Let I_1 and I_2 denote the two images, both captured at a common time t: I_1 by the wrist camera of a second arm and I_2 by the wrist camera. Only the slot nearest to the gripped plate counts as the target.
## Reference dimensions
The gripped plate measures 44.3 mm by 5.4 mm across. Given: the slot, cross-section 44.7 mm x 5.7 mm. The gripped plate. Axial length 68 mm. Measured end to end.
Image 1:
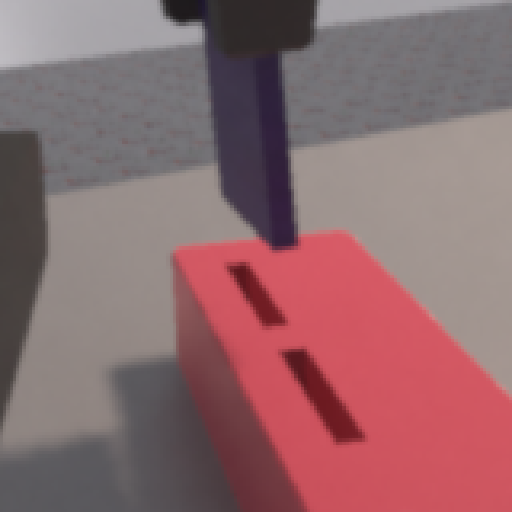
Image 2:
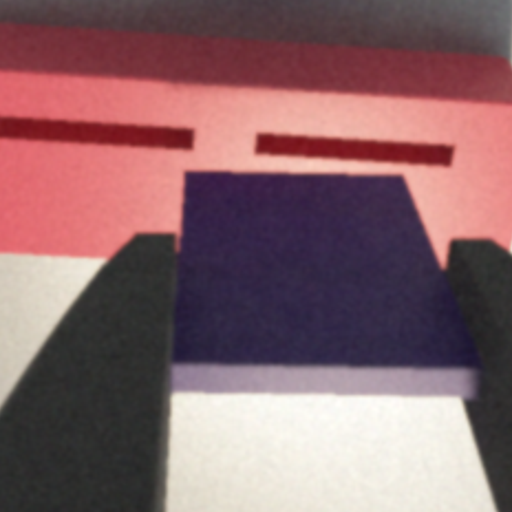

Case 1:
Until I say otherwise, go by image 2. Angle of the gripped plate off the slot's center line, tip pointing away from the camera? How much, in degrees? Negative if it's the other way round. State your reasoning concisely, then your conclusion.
If it were straight, the gripped plate would be seen about 28° from end-on
It's seen about 25° from end-on
Its tail end leans 28 - 25 = 3° nearer to the camera, so its tip points further from the camera
Answer: +3

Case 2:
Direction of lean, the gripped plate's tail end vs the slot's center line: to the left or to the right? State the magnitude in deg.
1° right

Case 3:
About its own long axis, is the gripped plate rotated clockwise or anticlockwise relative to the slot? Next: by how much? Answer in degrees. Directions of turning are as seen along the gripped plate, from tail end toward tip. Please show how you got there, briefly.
Across its tip, its midline runs from [183, 181] to [402, 185]
Matched to the slot, that would run from [183, 176] to [401, 190]
So it's rolled about 3° anticlockwise
Answer: 3° anticlockwise

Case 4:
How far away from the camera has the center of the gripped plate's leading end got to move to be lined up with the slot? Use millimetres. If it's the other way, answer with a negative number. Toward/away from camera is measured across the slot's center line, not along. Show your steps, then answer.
Image 2: tip at [293, 183], slot at [354, 149]
Image 1: tip at [257, 220], slot at [255, 292]
Let g be the gap along the axis, d the offset away from image 2's camera, and s the offset to the right in image 2
s ≈ -14.1 mm
In image 2 it looks 3.2 mm out along the axis: 0.45 g + 0.89 d + 0.06 s = 3.2
In image 1 it looks 15.1 mm out along the axis: 0.94 g + 0.16 d + 0.29 s = 15.1
Solving: g = 21.5 mm, d = -6.3 mm
Answer: +6.3

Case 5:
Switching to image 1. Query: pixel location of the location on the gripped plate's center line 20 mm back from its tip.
[247, 128]

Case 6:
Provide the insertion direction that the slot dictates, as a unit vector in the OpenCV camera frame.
[0.03, 0.97, 0.24]

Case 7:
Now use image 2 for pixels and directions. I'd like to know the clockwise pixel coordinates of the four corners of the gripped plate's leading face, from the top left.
[183, 169], [403, 173], [400, 197], [183, 193]

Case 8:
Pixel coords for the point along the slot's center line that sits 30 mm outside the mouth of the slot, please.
[372, 217]

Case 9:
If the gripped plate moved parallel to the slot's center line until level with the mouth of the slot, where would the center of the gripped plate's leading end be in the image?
[286, 137]

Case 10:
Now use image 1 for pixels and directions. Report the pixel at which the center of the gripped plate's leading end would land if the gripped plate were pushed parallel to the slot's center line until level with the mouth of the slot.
[261, 316]
